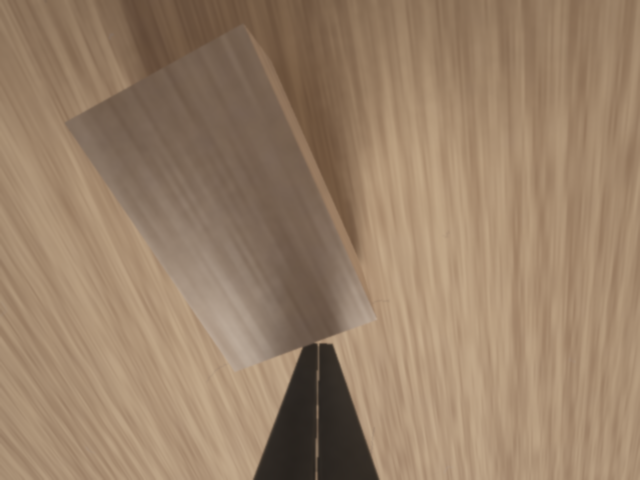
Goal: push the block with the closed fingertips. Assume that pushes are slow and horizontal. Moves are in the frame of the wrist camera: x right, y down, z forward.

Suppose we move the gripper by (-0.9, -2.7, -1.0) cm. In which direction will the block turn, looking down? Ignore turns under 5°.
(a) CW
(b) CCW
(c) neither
c

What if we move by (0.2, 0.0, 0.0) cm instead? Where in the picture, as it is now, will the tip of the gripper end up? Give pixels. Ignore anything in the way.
(324, 364)

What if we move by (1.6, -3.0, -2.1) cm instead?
(385, 275)
